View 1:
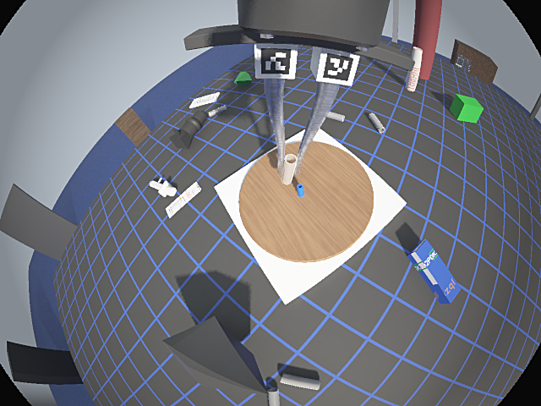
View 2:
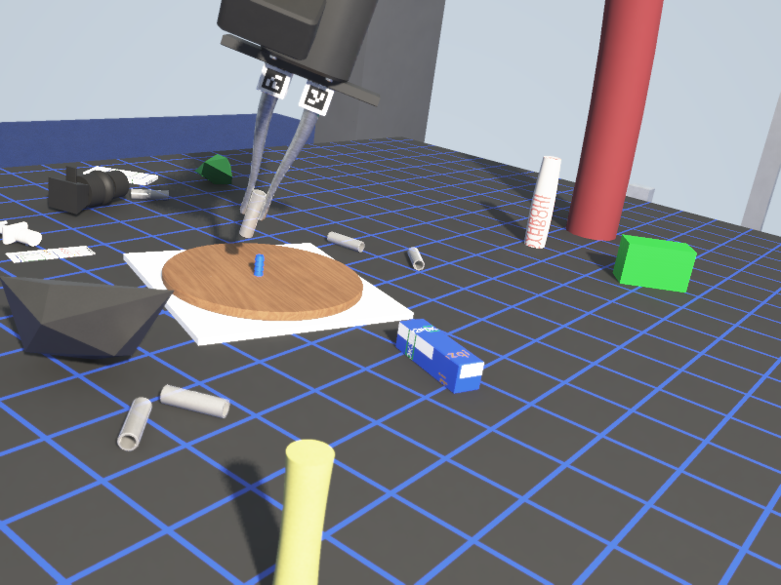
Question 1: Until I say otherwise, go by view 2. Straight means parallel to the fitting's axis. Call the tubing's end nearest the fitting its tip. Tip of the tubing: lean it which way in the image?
Right
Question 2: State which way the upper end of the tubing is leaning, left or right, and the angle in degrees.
Right, 13 degrees
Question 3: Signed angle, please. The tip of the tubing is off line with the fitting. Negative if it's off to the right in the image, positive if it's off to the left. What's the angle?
13°
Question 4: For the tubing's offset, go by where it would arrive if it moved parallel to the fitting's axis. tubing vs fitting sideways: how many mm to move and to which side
10 mm, right
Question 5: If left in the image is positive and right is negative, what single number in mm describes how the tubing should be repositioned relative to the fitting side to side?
-10 mm
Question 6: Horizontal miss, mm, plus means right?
-10 mm
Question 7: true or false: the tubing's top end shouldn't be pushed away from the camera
false
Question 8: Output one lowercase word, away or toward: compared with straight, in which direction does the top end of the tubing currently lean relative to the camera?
toward
